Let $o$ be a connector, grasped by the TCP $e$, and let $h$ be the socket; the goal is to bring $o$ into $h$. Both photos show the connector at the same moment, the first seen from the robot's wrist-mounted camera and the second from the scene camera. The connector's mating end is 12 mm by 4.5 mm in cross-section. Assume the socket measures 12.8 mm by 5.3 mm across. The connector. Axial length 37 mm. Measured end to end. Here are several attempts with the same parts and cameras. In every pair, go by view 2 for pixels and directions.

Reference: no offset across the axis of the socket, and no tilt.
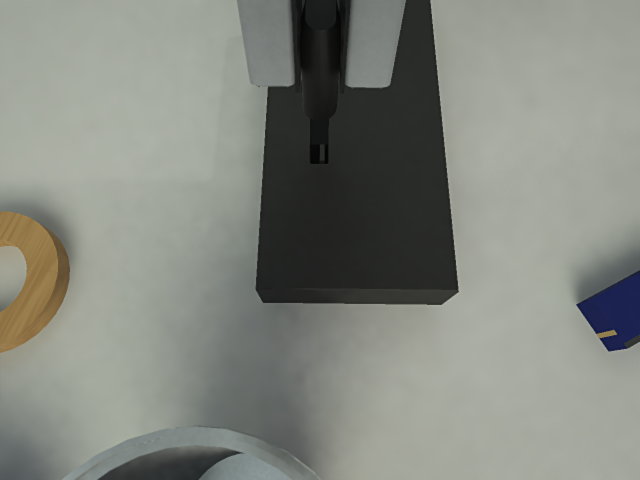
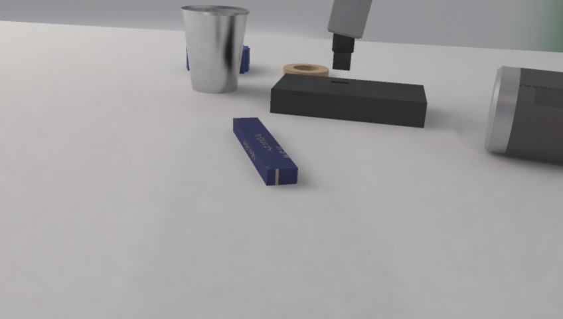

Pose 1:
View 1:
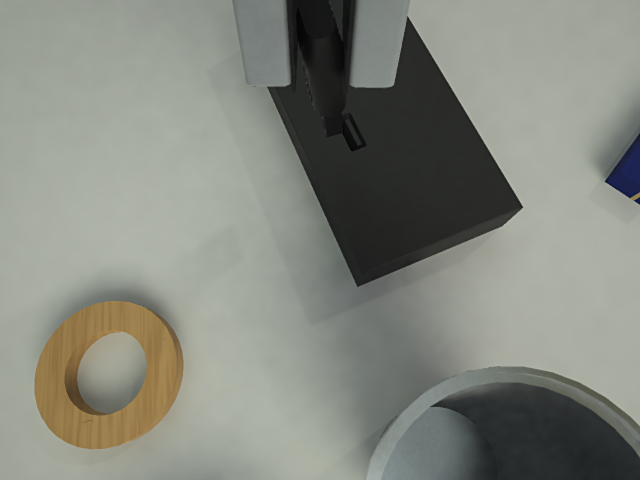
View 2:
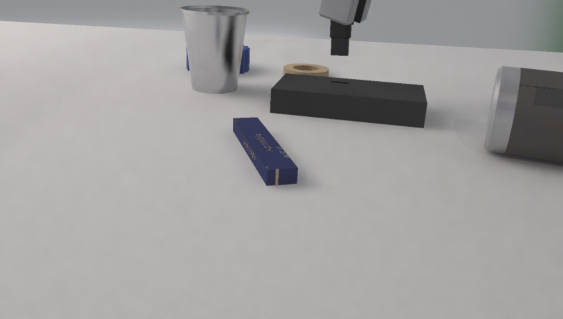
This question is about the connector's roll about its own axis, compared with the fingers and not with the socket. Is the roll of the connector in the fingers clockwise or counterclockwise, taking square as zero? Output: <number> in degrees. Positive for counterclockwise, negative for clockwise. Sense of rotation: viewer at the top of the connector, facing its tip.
+15.3
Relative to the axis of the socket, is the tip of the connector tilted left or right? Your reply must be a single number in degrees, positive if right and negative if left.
+2.4
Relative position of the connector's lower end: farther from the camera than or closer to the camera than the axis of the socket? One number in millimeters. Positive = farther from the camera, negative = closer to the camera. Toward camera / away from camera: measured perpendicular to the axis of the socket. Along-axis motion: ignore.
+8
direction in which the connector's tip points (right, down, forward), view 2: [-0.02, 0.96, 0.27]

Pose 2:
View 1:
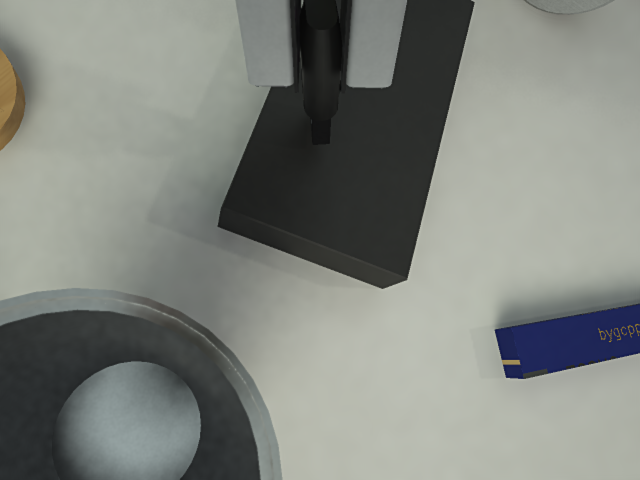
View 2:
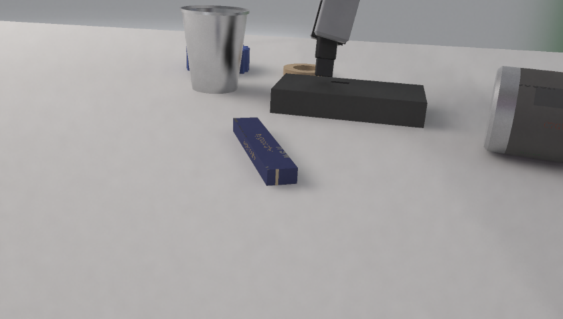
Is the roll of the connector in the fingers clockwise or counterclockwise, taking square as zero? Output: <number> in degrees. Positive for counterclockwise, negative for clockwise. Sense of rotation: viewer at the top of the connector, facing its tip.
+5.1
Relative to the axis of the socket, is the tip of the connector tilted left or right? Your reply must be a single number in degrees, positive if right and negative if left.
-1.5
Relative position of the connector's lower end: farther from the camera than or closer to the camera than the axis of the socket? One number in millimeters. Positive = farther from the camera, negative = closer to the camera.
+1
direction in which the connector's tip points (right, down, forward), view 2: [-0.10, 0.99, 0.10]

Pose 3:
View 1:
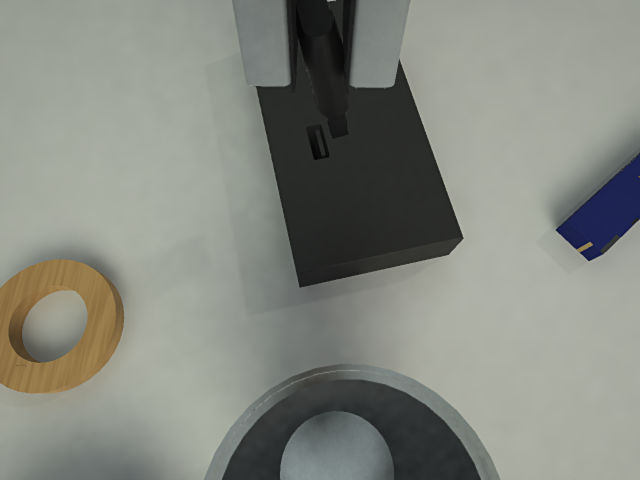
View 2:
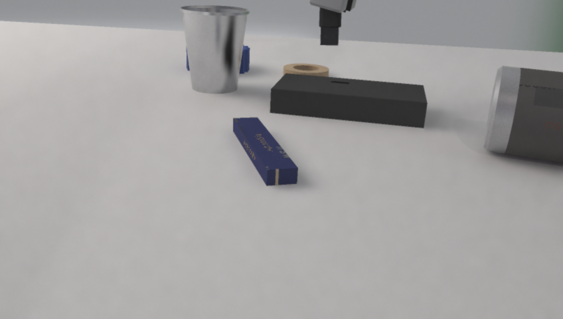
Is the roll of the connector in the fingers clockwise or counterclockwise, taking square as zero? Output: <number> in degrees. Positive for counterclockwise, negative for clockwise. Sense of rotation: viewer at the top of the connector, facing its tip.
+14.1
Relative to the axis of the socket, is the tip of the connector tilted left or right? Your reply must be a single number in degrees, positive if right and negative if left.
+2.3
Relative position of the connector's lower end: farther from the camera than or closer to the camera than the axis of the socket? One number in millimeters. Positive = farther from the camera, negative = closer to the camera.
-2
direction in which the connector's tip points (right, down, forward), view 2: [-0.02, 0.98, 0.20]
